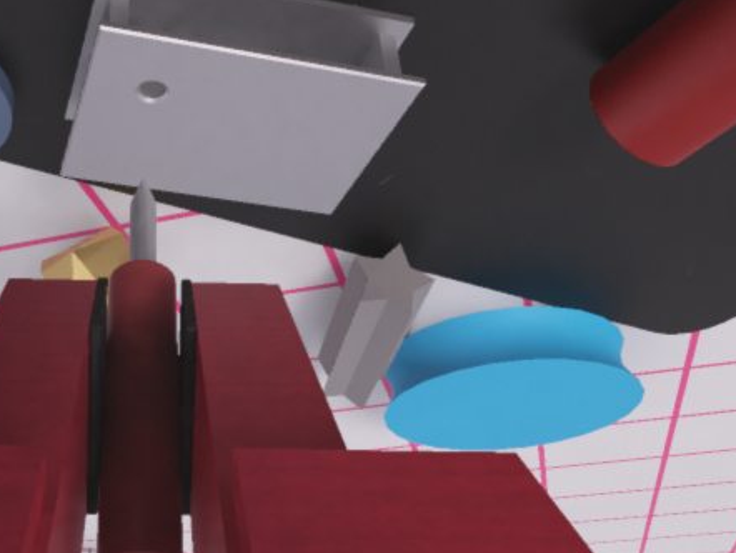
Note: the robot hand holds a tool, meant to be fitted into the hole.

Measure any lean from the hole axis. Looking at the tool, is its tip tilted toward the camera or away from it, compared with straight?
away
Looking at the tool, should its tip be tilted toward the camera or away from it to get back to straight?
toward
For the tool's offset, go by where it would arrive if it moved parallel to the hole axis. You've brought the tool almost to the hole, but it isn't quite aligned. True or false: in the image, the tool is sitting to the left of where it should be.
True
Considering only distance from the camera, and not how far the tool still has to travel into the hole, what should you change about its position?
Move it farther from the camera
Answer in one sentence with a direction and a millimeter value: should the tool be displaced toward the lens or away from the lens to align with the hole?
It should be displaced 0.8 mm away from the lens.
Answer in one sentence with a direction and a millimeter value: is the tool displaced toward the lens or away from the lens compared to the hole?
It is displaced 0.8 mm toward the lens.
